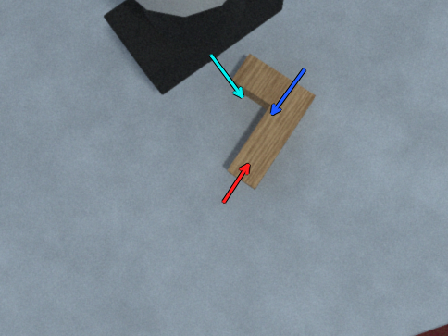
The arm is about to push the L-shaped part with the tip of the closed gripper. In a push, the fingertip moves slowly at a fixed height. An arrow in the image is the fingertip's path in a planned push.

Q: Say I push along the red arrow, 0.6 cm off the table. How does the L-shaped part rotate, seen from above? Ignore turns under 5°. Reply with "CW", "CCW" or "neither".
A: neither
